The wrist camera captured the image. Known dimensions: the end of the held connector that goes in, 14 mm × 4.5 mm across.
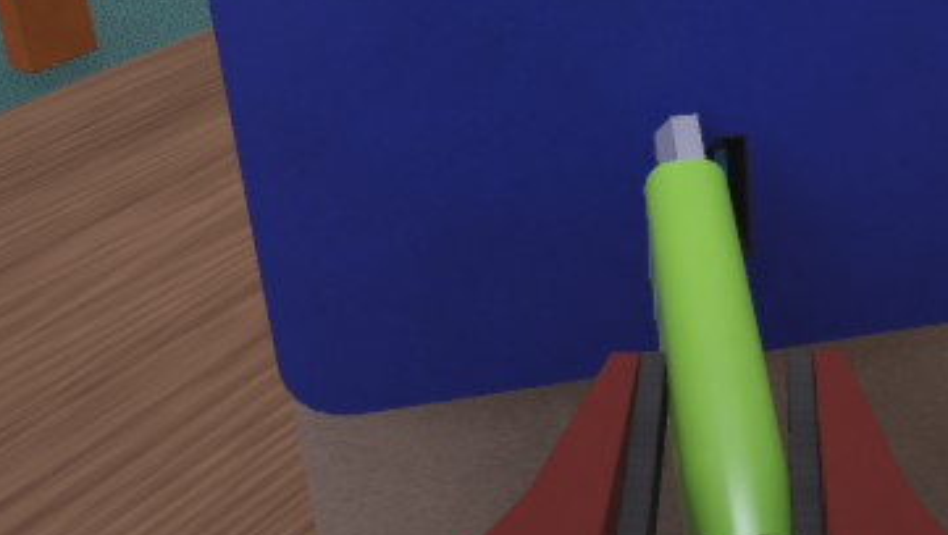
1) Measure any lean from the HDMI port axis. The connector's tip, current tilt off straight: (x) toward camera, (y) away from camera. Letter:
x
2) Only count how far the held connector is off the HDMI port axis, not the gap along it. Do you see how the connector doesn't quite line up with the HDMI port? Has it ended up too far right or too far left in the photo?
It's ended up too far left.
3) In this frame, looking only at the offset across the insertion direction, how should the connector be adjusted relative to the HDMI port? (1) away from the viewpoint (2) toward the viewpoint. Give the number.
1
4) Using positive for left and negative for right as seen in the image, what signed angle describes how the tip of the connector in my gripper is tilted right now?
-7.6°
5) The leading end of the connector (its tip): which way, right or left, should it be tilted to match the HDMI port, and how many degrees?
Left, 7.6°
